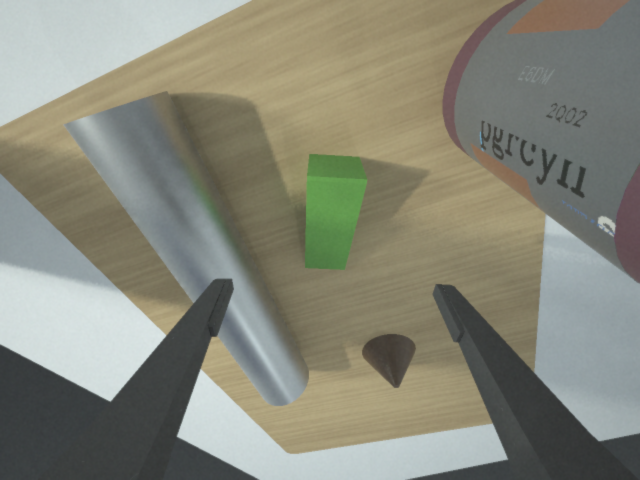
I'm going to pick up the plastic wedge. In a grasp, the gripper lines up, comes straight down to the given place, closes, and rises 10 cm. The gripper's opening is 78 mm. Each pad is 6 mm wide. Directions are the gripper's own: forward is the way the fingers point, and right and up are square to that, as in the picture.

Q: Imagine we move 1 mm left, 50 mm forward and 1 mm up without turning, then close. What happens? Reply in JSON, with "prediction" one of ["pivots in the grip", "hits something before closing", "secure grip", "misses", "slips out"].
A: {"prediction": "secure grip"}

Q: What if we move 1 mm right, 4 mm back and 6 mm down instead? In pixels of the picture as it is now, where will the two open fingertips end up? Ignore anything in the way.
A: (234, 301) and (435, 306)

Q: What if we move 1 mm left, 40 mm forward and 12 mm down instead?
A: (252, 248) and (401, 252)

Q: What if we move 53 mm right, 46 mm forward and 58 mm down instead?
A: (348, 305) and (470, 308)

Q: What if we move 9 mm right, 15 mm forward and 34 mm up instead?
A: (256, 186) and (468, 192)
